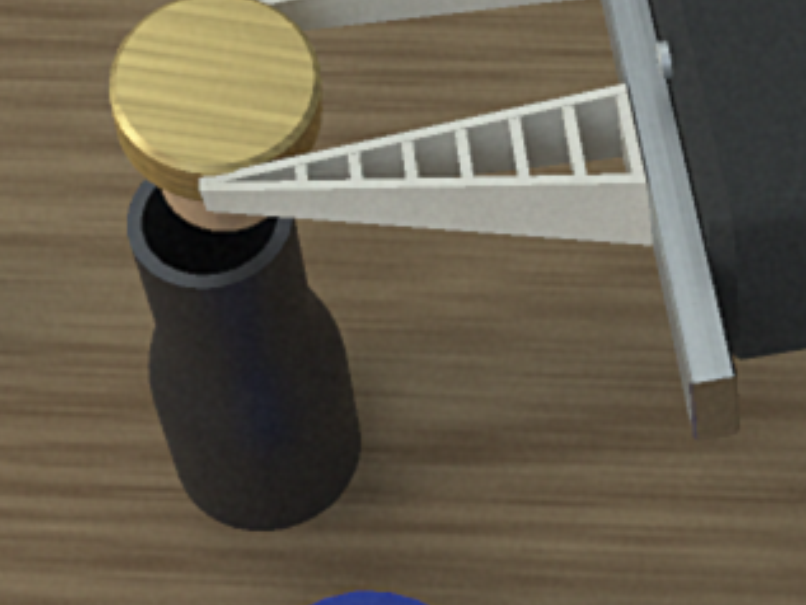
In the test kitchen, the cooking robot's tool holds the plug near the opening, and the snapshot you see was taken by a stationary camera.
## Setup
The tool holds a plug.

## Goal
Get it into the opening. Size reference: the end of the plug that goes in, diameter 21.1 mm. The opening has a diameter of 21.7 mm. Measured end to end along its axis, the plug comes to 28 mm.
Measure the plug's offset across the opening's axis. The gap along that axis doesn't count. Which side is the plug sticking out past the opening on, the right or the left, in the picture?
right
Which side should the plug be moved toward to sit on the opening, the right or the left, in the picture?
left
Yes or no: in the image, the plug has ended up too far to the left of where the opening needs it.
No
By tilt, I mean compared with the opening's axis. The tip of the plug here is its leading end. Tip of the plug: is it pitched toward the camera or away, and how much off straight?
Away, 7°
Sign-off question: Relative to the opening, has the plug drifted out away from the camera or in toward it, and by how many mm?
In toward the camera, 5.2 mm
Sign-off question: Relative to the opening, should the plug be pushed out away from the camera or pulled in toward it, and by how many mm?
Out away from the camera, 5.2 mm
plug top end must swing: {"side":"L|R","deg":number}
{"side":"L","deg":3}
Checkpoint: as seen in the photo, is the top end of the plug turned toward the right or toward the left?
right
